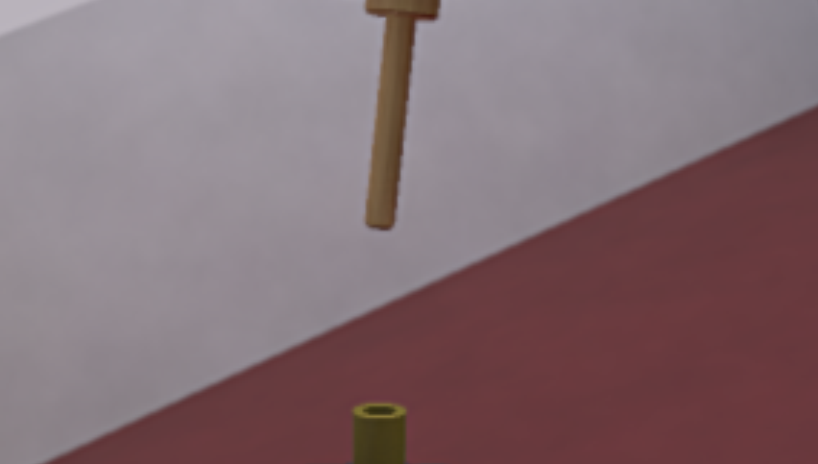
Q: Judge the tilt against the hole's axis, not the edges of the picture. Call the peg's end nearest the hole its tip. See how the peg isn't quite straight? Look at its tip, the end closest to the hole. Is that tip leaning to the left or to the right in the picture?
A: Left
